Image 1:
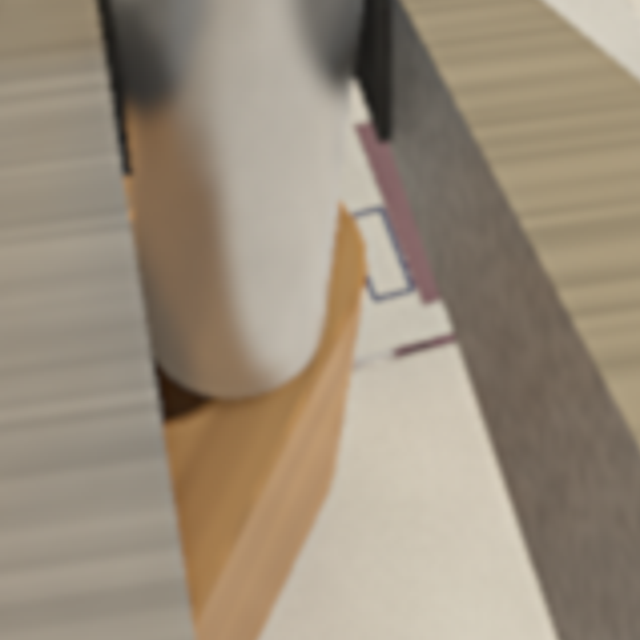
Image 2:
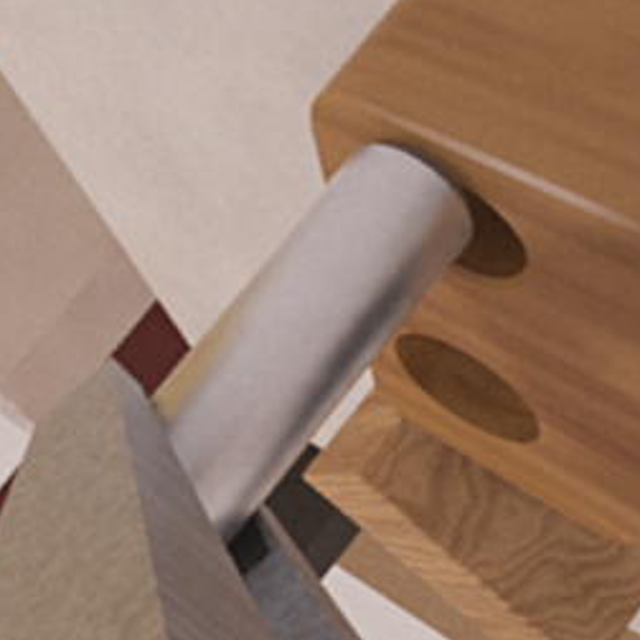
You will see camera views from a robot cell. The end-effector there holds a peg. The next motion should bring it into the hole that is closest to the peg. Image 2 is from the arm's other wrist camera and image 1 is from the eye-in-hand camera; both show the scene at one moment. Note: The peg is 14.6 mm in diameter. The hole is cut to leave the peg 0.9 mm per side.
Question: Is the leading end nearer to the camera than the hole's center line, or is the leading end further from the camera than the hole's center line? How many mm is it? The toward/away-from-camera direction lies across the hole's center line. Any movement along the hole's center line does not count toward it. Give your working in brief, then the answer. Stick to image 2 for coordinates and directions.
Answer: Image 2: leading end at [421, 183], hole at [453, 230]
Image 1: leading end at [231, 320], hole at [143, 322]
Let g be the gap along the axis, d the offset away from image 2's camera, and s the offset to the right in image 2
s ≈ -5.5 mm
In image 2 it looks -1.8 mm out along the axis: 0.9 g + 0.43 d + 0.01 s = -1.8
In image 1 it looks -0.5 mm out along the axis: 0.41 g + 0.76 d - 0.5 s = -0.5
Solving: g = 0.1 mm, d = -4.4 mm
Final answer: Nearer, 4.4 mm
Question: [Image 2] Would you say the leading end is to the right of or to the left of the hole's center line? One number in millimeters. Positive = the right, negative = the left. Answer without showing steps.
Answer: -5.5
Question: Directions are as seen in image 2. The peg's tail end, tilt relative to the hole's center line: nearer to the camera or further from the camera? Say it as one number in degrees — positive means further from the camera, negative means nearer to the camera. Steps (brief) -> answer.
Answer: If it were straight, the peg would be seen about 63° from end-on
It's seen about 63° from end-on
Its tail end leans 63 - 63 = 0°
Final answer: 0
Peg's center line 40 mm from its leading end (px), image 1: [235, 45]
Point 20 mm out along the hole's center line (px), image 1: [133, 204]
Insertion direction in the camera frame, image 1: [0.01, 0.58, 0.82]
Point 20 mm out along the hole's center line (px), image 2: [336, 376]
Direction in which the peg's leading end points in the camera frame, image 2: [0.63, -0.77, 0.11]
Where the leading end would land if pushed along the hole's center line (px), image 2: [422, 182]
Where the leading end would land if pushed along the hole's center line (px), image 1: [231, 321]
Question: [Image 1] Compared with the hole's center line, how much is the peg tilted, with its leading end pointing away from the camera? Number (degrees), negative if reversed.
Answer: 0
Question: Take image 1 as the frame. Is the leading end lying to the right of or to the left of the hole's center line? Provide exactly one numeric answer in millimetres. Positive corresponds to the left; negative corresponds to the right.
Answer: -7.0
